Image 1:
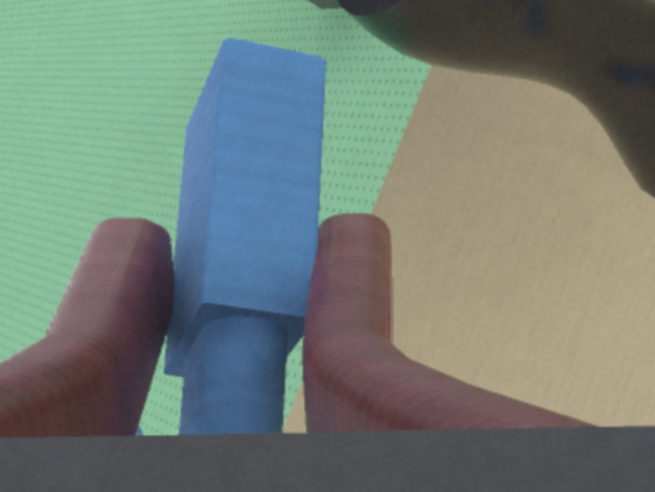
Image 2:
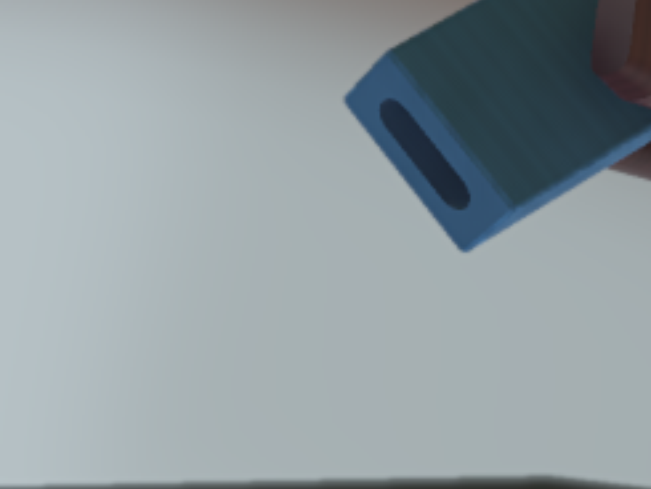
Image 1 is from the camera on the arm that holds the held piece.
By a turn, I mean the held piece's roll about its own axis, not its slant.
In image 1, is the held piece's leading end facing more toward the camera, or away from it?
Away
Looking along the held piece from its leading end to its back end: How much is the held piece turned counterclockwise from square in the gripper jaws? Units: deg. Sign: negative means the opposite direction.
20
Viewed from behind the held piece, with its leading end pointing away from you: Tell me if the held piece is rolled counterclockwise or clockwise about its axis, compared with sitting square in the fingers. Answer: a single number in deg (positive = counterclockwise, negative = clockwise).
-20
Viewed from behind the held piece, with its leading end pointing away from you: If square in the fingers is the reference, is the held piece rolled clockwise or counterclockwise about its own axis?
Clockwise
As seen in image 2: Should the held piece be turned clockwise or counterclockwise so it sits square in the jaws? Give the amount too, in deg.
Clockwise, 20°
